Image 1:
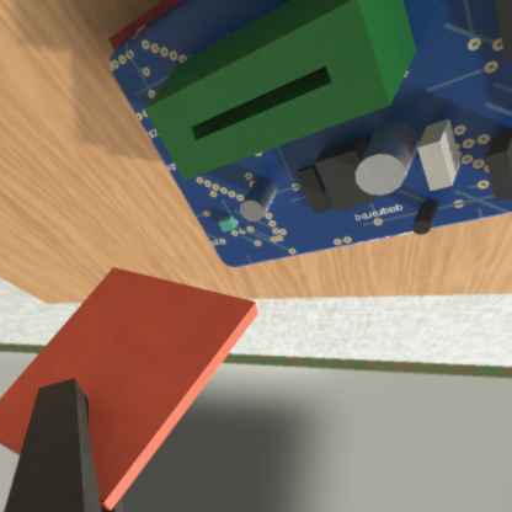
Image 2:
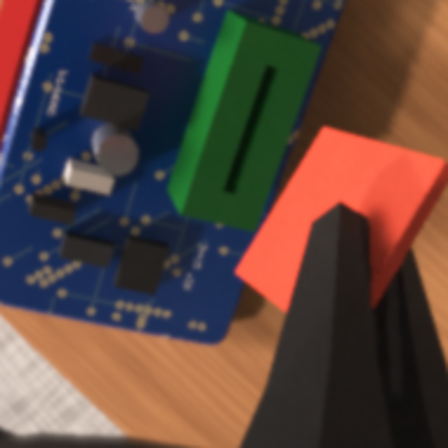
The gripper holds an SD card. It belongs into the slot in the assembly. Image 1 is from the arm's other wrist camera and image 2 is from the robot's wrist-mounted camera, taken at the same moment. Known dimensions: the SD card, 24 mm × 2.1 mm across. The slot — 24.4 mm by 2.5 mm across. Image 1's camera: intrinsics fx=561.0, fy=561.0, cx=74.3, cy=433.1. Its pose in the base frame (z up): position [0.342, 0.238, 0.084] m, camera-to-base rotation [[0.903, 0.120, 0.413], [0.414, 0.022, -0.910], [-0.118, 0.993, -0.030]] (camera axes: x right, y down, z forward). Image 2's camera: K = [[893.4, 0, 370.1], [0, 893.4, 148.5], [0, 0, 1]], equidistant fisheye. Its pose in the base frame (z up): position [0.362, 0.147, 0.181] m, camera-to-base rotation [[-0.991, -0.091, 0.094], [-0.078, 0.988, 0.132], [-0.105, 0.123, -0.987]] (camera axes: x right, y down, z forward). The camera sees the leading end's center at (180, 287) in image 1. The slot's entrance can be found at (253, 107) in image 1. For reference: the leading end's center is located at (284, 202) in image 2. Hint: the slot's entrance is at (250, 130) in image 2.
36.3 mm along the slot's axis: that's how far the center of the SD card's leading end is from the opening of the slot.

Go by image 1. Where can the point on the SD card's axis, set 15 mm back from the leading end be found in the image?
(116, 366)
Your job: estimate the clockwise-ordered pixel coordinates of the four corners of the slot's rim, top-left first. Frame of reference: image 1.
(188, 128), (325, 65), (331, 82), (195, 140)
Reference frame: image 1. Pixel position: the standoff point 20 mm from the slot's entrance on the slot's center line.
(202, 187)
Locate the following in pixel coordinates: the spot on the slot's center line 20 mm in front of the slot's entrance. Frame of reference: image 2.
(283, 164)
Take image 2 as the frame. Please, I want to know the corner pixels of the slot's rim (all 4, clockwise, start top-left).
(266, 64), (279, 68), (235, 194), (222, 191)
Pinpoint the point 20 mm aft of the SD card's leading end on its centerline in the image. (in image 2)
(347, 234)
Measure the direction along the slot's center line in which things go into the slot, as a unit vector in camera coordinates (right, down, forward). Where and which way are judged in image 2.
[-0.39, -0.29, 0.88]
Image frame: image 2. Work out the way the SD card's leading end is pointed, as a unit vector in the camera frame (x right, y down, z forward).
[-0.47, -0.14, 0.87]
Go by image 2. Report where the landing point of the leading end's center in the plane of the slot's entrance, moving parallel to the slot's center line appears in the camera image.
(223, 132)
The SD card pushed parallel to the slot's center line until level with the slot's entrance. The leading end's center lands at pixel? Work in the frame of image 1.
(274, 129)
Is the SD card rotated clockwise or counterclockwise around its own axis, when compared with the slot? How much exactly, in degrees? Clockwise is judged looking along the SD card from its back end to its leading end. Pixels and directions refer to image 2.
17° clockwise
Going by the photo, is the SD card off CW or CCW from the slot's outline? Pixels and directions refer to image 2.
It's off 17° CW.
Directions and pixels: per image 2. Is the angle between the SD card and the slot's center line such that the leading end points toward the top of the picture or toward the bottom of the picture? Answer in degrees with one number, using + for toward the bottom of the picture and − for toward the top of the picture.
8
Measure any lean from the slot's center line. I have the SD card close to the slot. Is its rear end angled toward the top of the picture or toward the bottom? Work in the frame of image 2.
Top
